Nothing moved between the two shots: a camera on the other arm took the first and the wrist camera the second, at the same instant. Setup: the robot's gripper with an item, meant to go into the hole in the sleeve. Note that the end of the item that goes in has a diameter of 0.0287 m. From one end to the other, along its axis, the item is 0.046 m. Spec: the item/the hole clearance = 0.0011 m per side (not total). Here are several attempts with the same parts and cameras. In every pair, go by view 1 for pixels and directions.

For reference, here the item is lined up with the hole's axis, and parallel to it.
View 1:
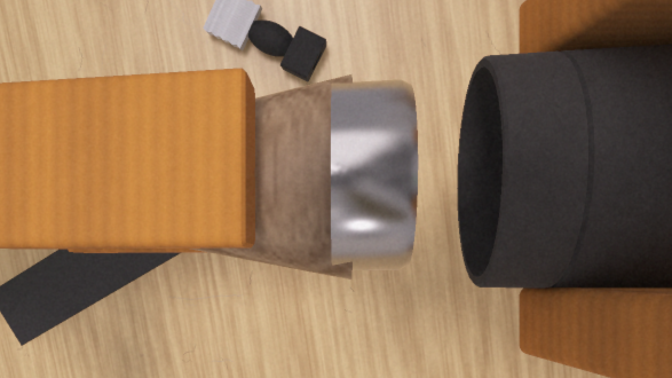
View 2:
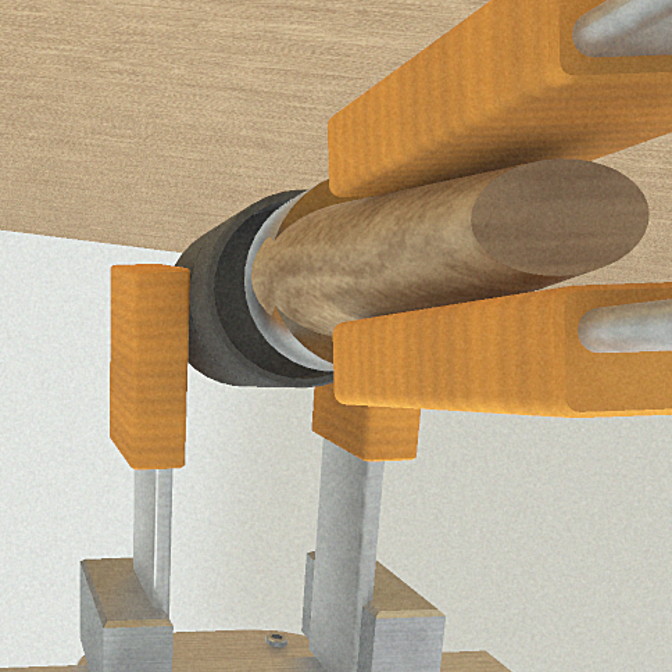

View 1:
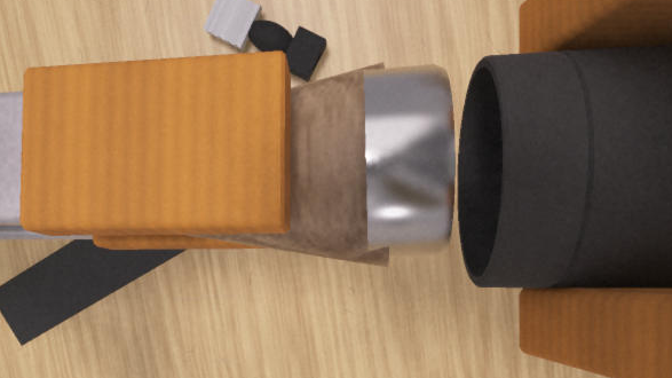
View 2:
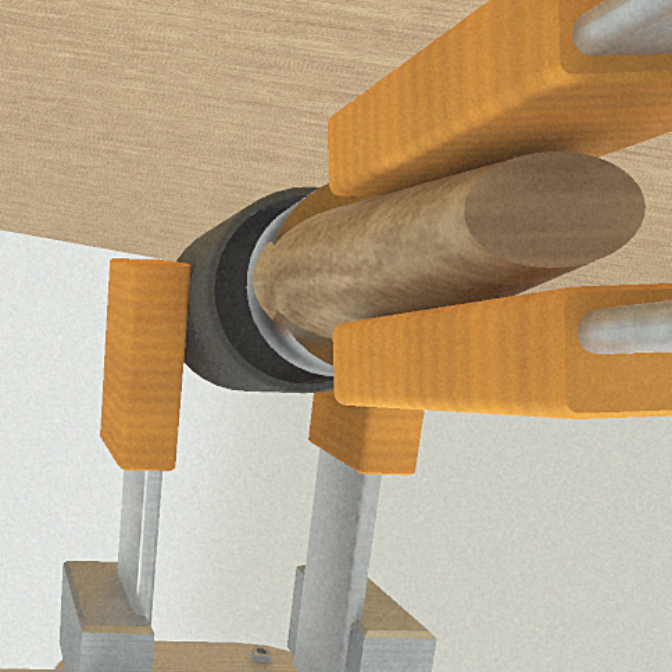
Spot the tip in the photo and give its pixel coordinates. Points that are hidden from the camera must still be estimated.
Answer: (442, 161)
